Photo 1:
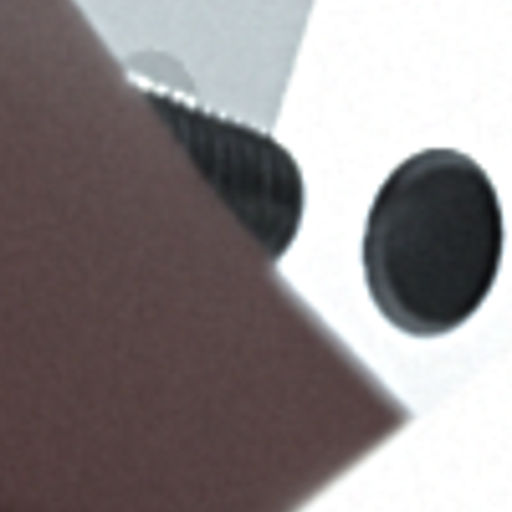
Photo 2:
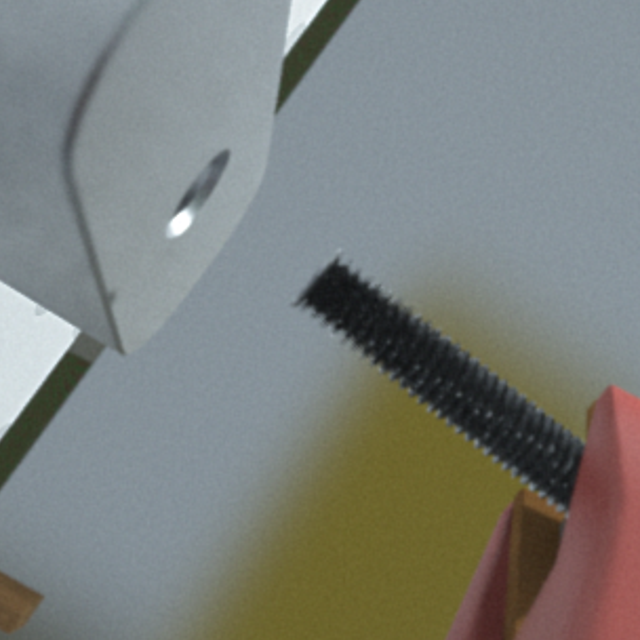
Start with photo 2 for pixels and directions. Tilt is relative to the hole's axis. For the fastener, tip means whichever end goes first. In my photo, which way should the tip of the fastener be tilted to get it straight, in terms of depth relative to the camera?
Away from the camera
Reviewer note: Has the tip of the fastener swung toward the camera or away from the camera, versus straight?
The tip has swung 3.3° toward the camera.
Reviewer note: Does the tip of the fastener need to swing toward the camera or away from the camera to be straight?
The tip needs to swing 3.3° away from the camera.
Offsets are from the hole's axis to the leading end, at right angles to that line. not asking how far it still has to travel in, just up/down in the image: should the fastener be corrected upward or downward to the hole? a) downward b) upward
b
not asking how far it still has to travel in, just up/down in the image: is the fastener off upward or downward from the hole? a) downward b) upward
a
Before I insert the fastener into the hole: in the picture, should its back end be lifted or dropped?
Lifted
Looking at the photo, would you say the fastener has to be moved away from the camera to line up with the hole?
Yes
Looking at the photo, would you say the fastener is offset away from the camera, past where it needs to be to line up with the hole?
No
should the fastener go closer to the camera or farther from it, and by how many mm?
farther from the camera, 0.9 mm
